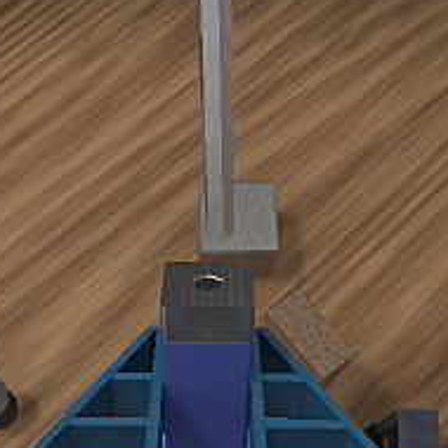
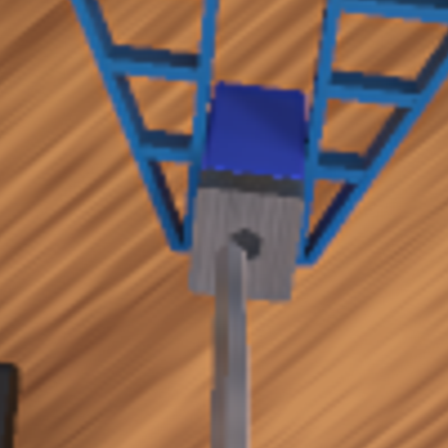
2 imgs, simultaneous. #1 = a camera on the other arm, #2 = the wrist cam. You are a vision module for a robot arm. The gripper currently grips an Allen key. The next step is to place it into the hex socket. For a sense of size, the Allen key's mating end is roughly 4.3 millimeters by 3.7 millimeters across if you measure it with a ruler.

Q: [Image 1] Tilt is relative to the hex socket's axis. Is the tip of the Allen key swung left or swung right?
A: It's swung right.
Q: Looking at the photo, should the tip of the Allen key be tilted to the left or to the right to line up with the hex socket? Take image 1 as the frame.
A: To the left.
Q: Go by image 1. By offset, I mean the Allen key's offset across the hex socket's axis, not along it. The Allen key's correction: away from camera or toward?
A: Away from the camera.
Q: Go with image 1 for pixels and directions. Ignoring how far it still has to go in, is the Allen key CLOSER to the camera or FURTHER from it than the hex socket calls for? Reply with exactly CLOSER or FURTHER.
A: CLOSER
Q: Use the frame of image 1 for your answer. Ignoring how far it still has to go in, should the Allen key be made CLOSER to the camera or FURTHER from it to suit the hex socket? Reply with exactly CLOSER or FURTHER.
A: FURTHER
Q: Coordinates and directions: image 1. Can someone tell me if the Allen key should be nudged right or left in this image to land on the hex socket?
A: It should be nudged left.
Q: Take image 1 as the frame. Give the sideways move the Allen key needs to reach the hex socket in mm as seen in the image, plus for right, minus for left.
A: -2 mm
